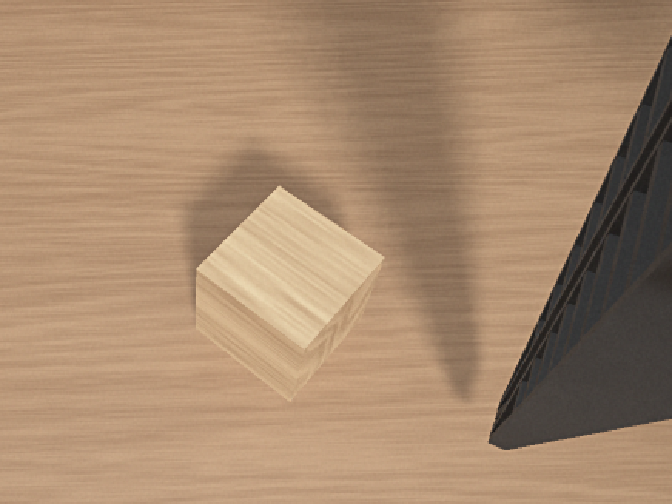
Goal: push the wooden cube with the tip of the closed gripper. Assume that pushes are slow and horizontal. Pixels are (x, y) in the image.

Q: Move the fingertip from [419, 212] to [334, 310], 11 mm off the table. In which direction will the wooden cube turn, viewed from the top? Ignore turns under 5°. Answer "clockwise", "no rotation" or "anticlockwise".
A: clockwise
